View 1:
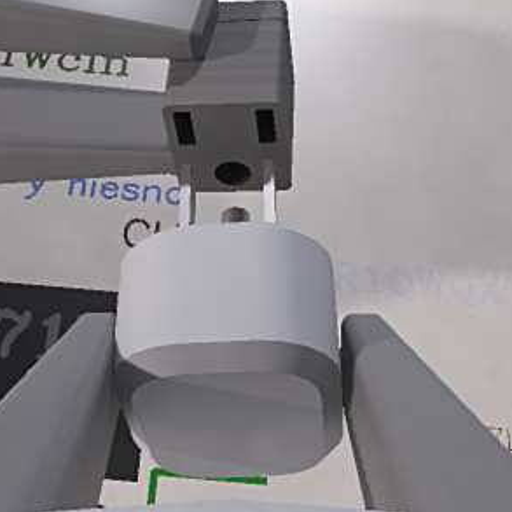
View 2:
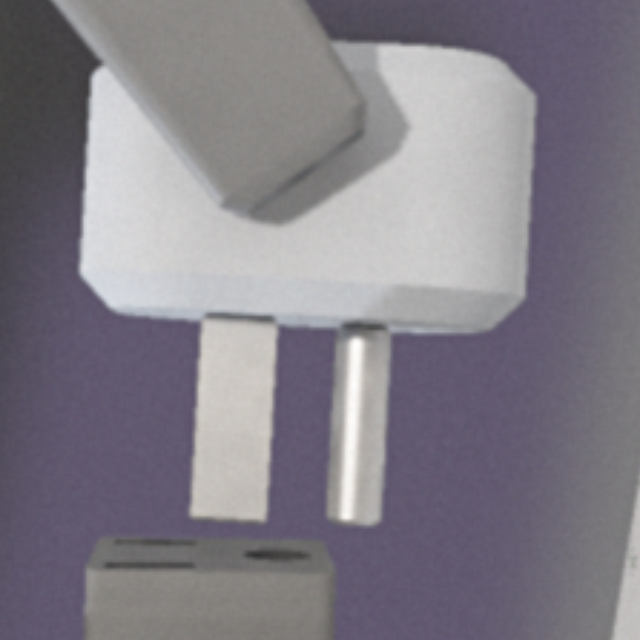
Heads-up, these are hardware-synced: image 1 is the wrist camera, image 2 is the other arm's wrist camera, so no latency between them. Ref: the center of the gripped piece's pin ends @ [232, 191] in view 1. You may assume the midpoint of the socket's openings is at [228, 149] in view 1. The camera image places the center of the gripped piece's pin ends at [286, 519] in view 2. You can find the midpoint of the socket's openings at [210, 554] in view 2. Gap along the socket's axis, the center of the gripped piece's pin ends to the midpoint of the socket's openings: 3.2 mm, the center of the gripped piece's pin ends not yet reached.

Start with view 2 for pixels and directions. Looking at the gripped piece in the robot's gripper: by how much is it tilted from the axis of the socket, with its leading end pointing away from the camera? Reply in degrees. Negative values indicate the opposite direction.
-3
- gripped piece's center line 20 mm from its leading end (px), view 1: [232, 300]
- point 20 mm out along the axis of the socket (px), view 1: [219, 252]
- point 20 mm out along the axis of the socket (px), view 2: [213, 327]
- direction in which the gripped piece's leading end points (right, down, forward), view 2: [-0.06, 1.00, -0.02]
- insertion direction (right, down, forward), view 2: [-0.01, 1.00, 0.04]
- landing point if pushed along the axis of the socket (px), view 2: [286, 555]
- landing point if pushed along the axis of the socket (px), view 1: [233, 176]
